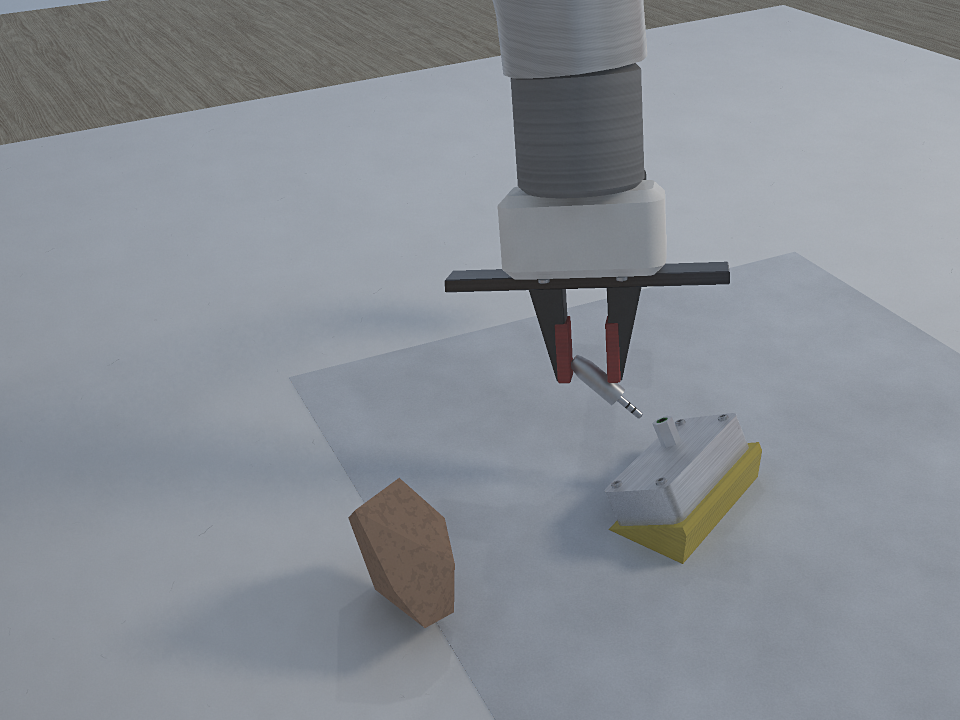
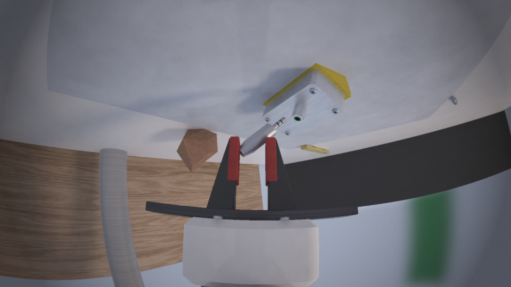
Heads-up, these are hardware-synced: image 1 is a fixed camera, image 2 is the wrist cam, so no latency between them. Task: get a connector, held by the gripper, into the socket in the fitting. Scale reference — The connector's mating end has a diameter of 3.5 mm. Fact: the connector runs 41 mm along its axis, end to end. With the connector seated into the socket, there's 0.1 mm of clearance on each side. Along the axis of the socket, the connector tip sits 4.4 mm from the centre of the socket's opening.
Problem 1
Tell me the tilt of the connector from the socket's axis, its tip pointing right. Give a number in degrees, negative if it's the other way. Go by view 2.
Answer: +28.1
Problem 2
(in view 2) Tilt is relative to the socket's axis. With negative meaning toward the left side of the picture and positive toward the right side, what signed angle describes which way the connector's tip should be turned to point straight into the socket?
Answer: -28.1°
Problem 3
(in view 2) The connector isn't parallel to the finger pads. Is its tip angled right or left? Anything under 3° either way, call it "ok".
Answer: right
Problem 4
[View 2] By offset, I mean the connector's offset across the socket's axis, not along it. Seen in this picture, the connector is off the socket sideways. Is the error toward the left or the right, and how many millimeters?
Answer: Toward the left, 9 mm
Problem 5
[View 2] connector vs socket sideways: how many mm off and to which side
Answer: 9 mm, left
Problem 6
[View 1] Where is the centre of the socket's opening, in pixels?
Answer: (662, 420)
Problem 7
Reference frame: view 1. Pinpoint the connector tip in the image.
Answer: (641, 416)
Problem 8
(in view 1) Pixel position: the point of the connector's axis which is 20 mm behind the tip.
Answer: (608, 388)
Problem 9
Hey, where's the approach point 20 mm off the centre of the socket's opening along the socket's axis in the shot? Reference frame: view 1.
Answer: (646, 381)
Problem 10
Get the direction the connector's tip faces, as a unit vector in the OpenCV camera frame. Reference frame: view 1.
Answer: [0.77, 0.64, 0.04]
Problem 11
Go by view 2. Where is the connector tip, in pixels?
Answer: (285, 118)
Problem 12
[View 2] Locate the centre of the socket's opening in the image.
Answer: (297, 118)
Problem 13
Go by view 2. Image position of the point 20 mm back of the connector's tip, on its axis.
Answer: (264, 134)
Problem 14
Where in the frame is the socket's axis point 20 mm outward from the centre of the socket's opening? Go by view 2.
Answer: (290, 141)
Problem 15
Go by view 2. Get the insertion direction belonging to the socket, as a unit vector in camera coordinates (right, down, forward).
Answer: [0.34, -0.84, 0.43]
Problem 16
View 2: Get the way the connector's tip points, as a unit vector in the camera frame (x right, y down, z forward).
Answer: [0.74, -0.58, 0.33]
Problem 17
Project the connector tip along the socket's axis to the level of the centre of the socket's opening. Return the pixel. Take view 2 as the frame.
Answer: (286, 113)
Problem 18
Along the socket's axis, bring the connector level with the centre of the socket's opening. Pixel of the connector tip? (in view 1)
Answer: (644, 424)
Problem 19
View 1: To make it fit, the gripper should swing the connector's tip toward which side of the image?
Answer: Left
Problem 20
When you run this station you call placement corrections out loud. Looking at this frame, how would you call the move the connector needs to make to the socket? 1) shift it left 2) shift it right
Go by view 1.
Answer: 2
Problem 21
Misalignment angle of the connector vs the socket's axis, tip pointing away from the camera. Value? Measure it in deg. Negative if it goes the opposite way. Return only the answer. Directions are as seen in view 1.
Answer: -6.1
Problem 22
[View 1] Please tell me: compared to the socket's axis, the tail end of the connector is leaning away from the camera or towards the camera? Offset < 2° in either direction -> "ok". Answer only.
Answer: away
